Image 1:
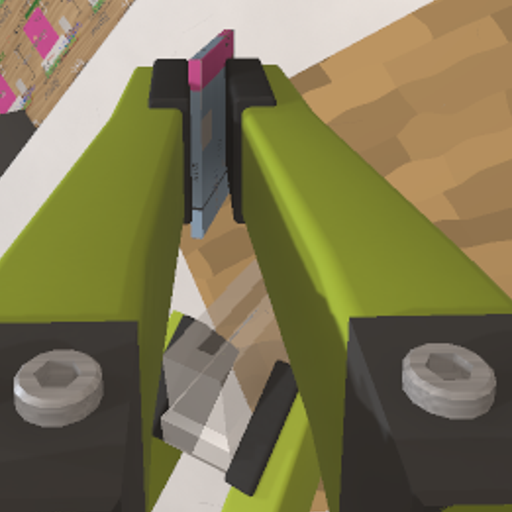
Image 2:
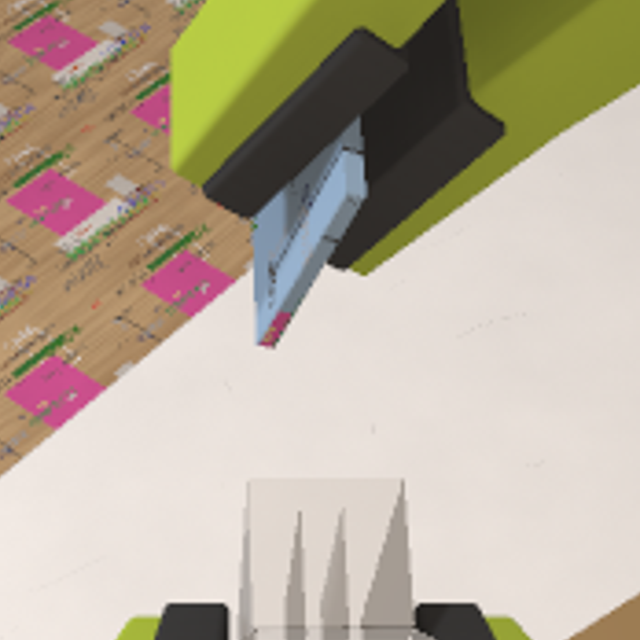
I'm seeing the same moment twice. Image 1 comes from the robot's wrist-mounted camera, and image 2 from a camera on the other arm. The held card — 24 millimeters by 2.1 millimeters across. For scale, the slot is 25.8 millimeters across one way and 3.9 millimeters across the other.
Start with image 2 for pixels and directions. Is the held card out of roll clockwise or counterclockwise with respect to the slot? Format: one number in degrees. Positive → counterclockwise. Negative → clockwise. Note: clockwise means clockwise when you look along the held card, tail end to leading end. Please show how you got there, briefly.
Across its leading end, its midline runs from [298, 274] to [317, 279]
Matched to the slot, that would run from [297, 276] to [317, 276]
So it's rolled about 19° counterclockwise
=> 19
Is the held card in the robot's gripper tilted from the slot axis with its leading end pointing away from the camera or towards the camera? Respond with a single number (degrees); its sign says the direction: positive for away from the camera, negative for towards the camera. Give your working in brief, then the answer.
Leading end at [307, 276]
10 mm back along its center line: [303, 203]
If it were straight, that would be at [303, 194]
The difference has a component of 7.9 px away from the camera
At about 6.01 px/mm, that's 7.9 / 6.01 = 1.3 mm
Its tail end leans asin(1.3 / 10) = 7° that way, so its leading end points towards the camera
=> -7
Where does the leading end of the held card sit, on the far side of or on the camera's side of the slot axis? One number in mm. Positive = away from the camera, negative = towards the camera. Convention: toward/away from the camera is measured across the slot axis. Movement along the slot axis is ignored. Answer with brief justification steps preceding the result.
Image 2: leading end at [307, 276], slot at [311, 558]
Image 1: leading end at [214, 209], slot at [239, 313]
Let g be the gap along the axis, d the offset away from image 2's camera, and s the offset to the right in image 2
s ≈ 1.1 mm
In image 2 it looks 28.6 mm out along the axis: 0.92 g - 0.39 d = 28.6
In image 1 it looks 19.0 mm out along the axis: 0.77 g + 0.48 d - 0.41 s = 19.0
Solving: g = 28.7 mm, d = -5.6 mm
=> -5.6
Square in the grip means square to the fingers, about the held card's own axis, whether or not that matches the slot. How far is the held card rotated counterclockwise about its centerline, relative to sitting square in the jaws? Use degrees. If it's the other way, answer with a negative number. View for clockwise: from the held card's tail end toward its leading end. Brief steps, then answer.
Across its leading end, its midline runs from [298, 274] to [317, 279]
Square in the fingers, that would run from [299, 272] to [315, 281]
So it's rolled about 17° clockwise
=> -17
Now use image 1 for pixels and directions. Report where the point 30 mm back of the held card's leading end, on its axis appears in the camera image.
[213, 54]
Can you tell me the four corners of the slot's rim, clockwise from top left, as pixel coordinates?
[262, 277], [277, 282], [213, 355], [196, 348]
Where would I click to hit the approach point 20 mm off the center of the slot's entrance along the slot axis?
[231, 232]
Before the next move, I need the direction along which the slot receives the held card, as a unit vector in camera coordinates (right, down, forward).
[0.10, 0.92, 0.38]
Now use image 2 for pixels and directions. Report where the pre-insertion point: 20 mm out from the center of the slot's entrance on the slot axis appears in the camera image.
[302, 380]
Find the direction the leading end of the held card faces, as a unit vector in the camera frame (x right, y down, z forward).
[0.04, 0.89, -0.45]
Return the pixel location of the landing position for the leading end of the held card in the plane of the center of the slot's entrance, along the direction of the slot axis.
[321, 534]
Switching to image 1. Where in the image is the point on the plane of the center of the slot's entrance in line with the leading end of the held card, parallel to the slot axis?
[226, 331]
